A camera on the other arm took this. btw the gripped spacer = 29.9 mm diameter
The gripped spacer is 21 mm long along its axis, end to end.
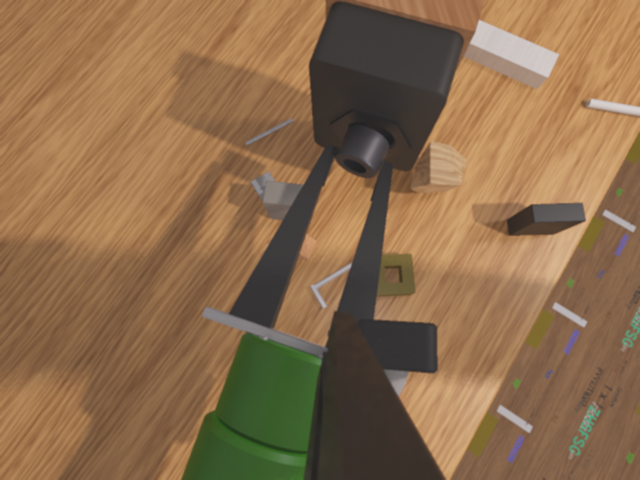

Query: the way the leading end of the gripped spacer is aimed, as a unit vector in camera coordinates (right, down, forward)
[0.43, -0.88, 0.19]
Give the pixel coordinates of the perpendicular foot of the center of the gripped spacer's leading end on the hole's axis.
(366, 147)
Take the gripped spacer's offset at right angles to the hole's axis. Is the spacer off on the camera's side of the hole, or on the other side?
the camera's side
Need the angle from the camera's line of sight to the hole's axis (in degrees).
62°
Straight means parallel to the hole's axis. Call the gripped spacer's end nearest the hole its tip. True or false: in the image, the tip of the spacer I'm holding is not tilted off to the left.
True
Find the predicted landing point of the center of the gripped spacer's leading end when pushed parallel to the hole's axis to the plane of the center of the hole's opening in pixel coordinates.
(371, 129)
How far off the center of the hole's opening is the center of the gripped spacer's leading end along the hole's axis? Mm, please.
7.8 mm
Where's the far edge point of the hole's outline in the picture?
(366, 147)
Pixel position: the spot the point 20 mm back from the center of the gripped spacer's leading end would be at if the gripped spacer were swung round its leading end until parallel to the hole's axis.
(358, 166)
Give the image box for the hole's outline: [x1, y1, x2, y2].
[346, 123, 393, 149]
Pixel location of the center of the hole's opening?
(369, 137)
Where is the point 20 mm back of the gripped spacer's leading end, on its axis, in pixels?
(355, 165)
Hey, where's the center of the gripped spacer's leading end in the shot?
(368, 139)
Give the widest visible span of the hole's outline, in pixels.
48 px
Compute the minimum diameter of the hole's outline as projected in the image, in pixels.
23 px
